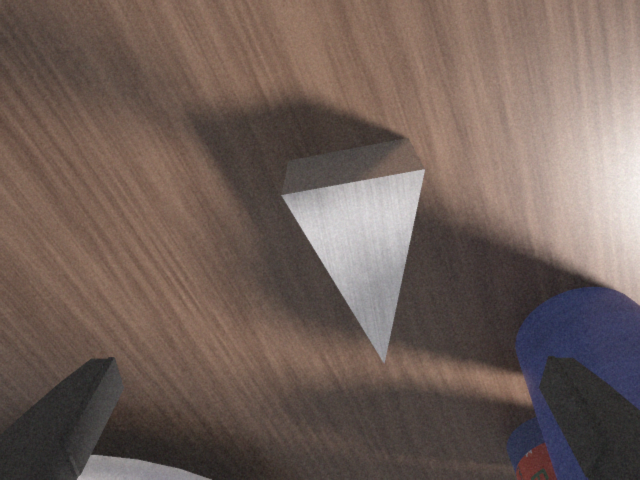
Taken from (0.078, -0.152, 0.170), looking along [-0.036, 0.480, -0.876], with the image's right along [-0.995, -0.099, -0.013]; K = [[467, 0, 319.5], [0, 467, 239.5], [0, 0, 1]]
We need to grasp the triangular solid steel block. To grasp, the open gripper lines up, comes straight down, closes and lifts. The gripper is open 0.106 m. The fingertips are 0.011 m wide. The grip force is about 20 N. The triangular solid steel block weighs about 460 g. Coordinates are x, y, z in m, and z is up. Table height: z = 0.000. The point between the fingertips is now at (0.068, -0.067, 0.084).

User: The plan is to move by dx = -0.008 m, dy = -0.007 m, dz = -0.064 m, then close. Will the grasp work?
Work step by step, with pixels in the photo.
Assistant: Open fingertips: (207, 234) and (498, 231)
Their height above the table: 0.020 m
Way in: clear.
The fingers overlap it by 0.013 m from their tips.
Width at the pads: 0.034 m
Once gripped, the pads press on it about 15° from head-on.
Weight: about 460 g
Center of mass: (361, 229), 0.001 m horizontally from the middle of where it's gripped
The pads can hold that.
Answer: Yes.
